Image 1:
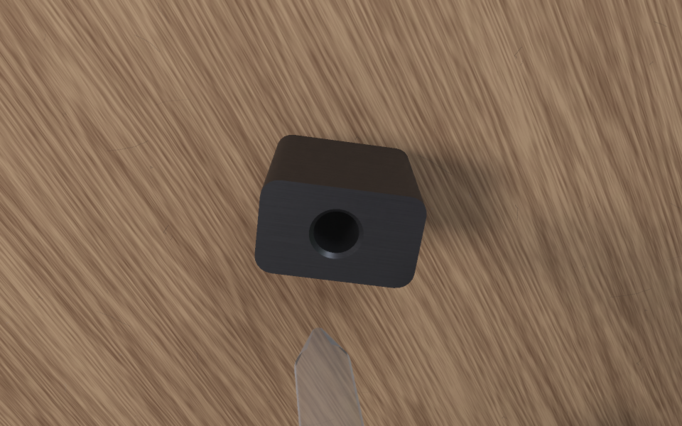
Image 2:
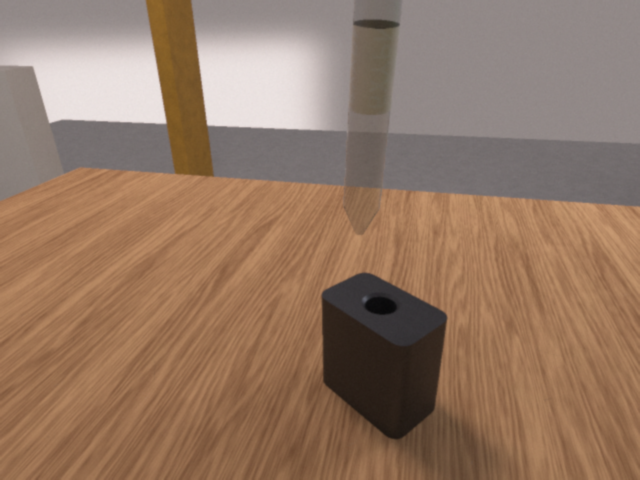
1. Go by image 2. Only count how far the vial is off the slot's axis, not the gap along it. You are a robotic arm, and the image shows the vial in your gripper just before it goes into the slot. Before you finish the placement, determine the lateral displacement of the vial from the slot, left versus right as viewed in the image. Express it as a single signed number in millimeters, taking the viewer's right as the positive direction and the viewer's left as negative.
-11.2 mm
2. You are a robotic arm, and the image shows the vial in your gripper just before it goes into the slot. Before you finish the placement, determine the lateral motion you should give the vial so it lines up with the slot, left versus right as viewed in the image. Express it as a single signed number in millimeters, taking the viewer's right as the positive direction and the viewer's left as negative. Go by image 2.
+11.2 mm
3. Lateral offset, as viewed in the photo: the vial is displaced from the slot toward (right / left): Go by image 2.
Left
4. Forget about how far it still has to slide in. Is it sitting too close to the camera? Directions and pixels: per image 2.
Yes
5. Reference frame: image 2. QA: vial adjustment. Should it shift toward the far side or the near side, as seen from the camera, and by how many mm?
Far side, 7.3 mm
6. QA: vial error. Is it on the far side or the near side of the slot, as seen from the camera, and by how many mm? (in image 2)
Near side, 7.3 mm
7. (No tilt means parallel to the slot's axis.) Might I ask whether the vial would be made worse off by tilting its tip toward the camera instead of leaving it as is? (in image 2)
No
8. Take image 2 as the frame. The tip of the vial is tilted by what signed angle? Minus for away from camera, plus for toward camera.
-8.9°
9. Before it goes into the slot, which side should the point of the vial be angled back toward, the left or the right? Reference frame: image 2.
It should be angled back toward the right.
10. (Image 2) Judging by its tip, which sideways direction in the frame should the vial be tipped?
Right
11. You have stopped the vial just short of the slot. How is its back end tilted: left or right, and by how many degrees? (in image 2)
Right, 2.8°
